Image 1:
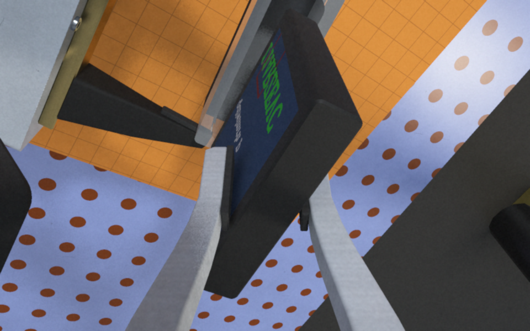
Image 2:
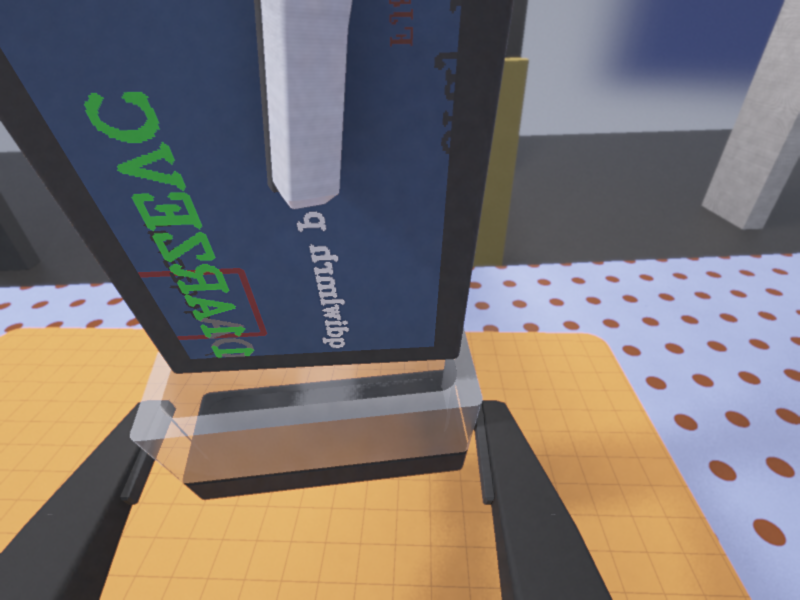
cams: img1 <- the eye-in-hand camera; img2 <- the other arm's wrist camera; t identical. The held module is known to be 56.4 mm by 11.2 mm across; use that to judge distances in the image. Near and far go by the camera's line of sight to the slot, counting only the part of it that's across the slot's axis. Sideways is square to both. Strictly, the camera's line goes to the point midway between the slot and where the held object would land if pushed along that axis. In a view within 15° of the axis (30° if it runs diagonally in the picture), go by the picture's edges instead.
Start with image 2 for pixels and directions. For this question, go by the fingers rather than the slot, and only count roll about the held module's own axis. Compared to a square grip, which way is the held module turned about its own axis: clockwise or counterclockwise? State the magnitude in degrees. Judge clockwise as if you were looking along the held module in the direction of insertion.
29° clockwise
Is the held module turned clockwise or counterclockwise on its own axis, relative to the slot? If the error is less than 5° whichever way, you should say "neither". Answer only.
neither
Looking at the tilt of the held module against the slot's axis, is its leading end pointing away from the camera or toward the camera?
Toward
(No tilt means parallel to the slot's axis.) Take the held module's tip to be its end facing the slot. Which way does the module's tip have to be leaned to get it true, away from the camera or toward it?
Away
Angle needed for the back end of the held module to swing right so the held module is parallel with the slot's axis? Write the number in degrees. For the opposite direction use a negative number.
-1
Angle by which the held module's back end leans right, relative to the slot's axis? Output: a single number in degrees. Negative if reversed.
1
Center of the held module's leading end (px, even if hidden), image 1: [260, 90]
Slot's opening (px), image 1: [263, 74]
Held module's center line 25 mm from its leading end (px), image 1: [262, 126]
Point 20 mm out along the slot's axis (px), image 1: [263, 98]
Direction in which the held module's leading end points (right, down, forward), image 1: [-0.04, -0.55, 0.84]
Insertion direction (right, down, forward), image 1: [0.00, -0.53, 0.85]
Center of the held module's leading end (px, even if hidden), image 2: [320, 345]
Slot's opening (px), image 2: [313, 368]
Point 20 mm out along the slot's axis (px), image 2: [296, 309]
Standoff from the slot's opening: 8.3 mm
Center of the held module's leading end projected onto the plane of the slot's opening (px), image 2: [325, 367]
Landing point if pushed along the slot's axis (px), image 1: [260, 81]
